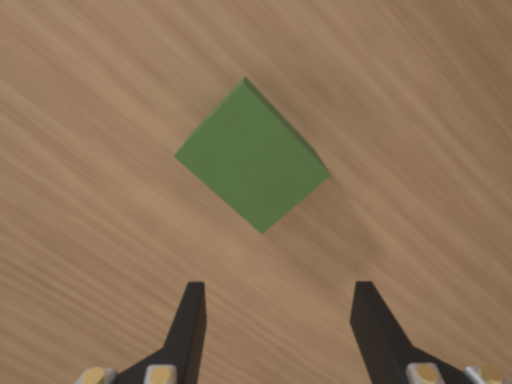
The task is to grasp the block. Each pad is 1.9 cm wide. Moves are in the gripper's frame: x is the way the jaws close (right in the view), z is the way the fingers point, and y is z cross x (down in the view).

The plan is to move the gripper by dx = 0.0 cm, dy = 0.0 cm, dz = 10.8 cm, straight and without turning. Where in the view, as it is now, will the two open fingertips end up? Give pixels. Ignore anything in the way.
(226, 186) and (305, 187)

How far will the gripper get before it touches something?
About 7.8 cm
